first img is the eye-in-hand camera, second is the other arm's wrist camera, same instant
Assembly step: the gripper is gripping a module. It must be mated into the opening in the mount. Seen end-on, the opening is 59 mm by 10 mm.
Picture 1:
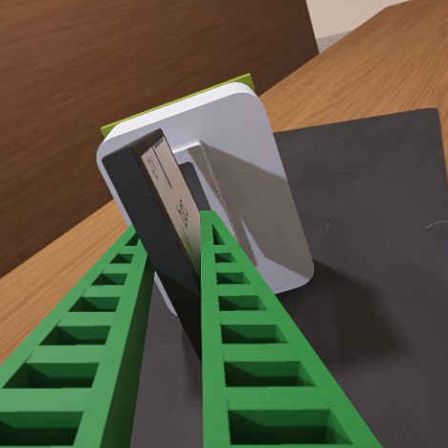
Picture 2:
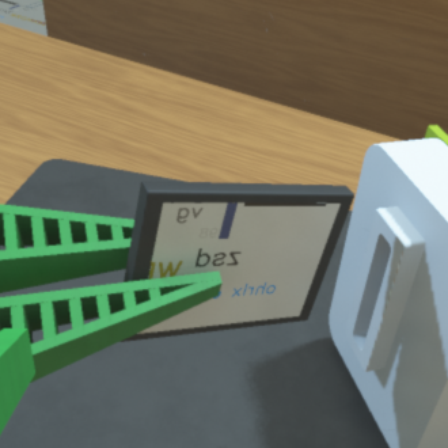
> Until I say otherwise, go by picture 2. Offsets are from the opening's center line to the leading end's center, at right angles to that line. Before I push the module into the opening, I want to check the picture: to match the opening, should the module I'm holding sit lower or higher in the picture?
lower

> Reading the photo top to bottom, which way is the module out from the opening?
Toward the top

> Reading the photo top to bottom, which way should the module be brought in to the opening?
Toward the bottom

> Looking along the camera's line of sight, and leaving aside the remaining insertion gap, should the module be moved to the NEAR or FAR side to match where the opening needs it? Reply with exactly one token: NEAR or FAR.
FAR

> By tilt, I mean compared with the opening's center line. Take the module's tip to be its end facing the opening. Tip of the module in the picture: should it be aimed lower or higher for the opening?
higher

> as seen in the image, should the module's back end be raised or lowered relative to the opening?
it should be lowered.

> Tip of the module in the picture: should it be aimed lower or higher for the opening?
higher

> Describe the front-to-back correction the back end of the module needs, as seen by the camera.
Leaning away from the camera

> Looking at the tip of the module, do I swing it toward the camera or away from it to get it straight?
Toward

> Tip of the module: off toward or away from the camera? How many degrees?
Away, 13°

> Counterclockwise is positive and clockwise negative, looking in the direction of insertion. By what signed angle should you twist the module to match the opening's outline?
-4°

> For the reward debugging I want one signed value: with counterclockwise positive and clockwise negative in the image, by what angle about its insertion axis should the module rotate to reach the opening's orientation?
-4°

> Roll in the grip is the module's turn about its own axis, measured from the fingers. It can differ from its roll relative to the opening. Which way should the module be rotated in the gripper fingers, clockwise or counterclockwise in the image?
Clockwise

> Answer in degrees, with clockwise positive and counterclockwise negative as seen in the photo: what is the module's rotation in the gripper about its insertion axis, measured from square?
-24°
